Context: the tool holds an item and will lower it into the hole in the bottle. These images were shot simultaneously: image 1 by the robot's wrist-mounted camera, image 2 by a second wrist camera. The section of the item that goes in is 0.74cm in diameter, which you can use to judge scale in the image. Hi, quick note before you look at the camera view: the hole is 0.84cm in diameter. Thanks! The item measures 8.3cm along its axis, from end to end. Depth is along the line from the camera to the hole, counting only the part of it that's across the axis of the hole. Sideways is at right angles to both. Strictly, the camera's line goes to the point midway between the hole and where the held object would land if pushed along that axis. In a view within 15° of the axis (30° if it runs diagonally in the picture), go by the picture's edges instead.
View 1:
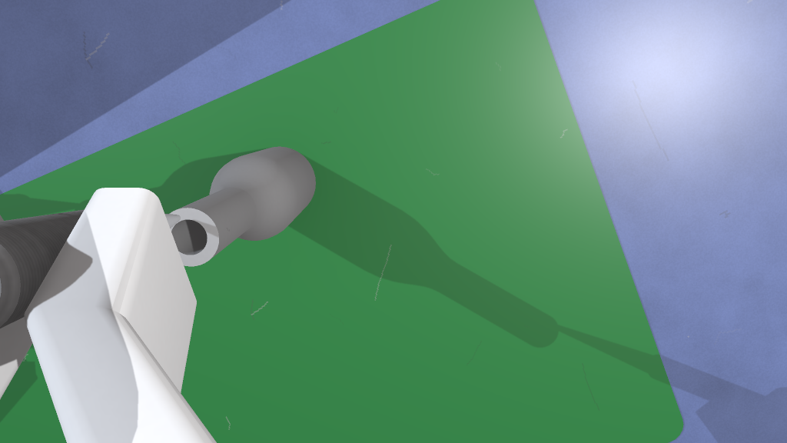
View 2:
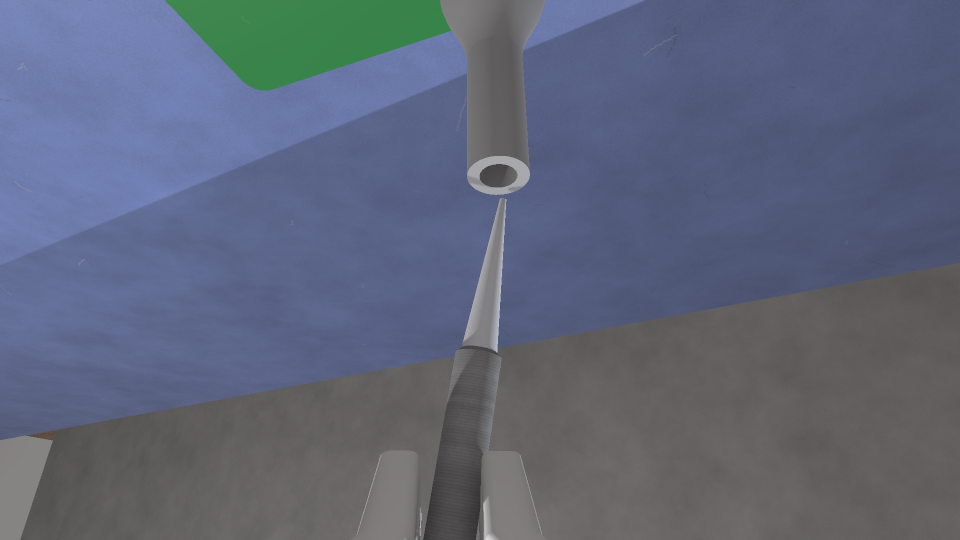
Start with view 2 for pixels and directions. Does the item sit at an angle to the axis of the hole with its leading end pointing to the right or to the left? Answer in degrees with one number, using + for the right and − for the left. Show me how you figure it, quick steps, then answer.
Leading end at (503, 199)
50 mm back along its center line: (467, 424)
If it were straight, that would be at (511, 422)
The difference has a component of 44.3 px to the left
At about 5.28 px/mm, that's 44.3 / 5.28 = 8.4 mm
Its back end leans asin(8.4 / 50) = 10° that way, so its leading end points to the right
Final answer: +10
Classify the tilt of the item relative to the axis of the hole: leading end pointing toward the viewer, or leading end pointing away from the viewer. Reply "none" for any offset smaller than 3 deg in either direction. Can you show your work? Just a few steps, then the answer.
If it were straight, the item would be seen about 55° from end-on
It's seen about 61° from end-on
Its back end leans 61 - 55 = 6° away from the viewer, so its leading end points toward the viewer
Final answer: toward
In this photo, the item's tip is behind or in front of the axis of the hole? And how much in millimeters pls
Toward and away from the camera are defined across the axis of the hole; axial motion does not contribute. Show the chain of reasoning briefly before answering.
View 2: leading end at (503, 199), hole at (498, 176)
View 1: leading end at (177, 218), hole at (189, 237)
Let g be the gap along the axis, d the offset away from view 2's camera, and s the offset to the right in view 2
s ≈ 0.9 mm
In view 2 it looks 5.2 mm out along the axis: 0.79 g + 0.61 d = 5.2
In view 1 it looks -5.0 mm across the axis (down is positive): -0.91 d - 0.42 s = -5.0
Solving: g = 2.7 mm, d = 5.1 mm
Final answer: behind, 5.1 mm
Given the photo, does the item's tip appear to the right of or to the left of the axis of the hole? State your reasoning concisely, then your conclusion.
Leading end at (503, 199), hole at (498, 176)
Gap along the axis ≈ 2.7 mm
Pushed straight in, it lands at (502, 189)
Its miss has a component of 3.8 px to the right
Scale that way ≈ 4.48 px/mm
Offset = 3.8 / 4.48 = 0.8 mm
Final answer: right
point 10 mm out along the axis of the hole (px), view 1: (172, 247)
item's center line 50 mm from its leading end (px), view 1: (97, 242)
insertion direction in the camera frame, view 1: [0.00, -0.19, 0.98]
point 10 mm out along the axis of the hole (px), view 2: (499, 214)
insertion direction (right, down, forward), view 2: [0.00, -0.89, 0.46]
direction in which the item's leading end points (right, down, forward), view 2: [0.16, -0.92, 0.36]
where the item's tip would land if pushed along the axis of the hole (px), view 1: (181, 215)
